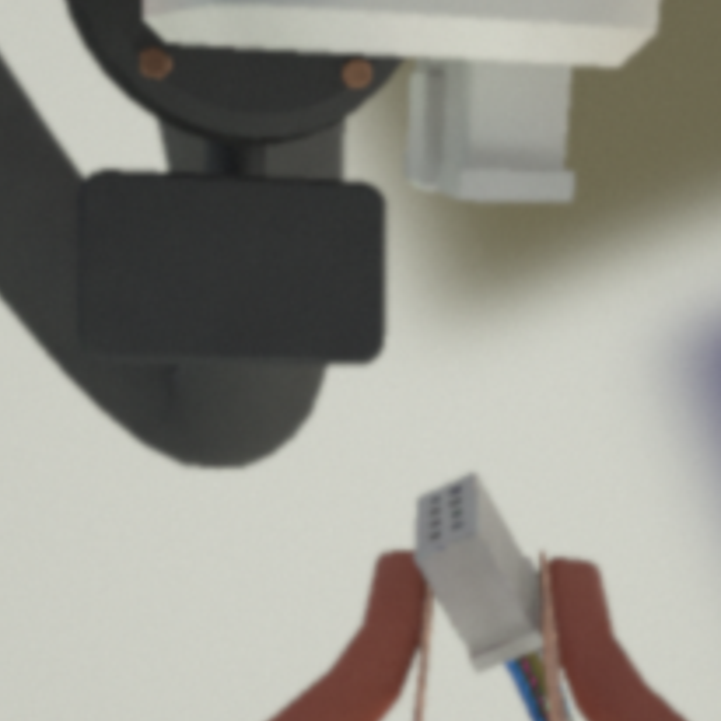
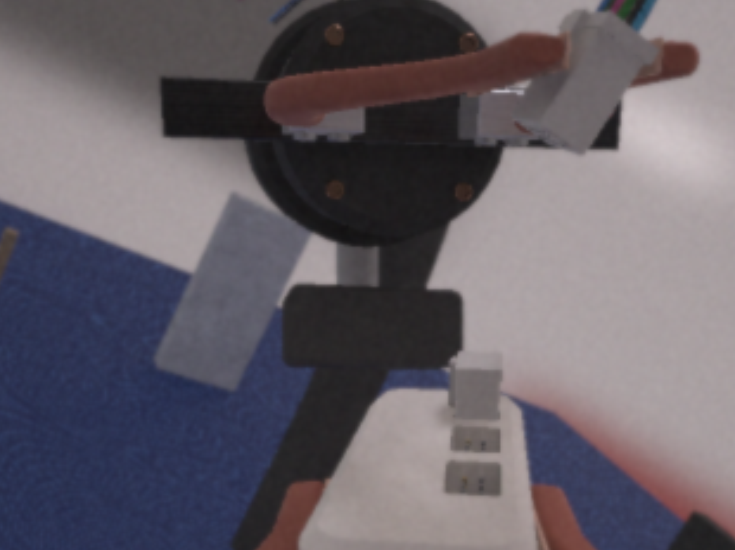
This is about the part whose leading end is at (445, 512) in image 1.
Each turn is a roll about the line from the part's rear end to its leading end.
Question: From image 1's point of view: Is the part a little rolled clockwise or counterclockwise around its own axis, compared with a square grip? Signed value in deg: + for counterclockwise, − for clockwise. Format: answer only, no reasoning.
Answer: +3
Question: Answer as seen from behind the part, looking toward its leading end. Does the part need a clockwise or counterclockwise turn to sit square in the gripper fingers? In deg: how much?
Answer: Counterclockwise, 3°
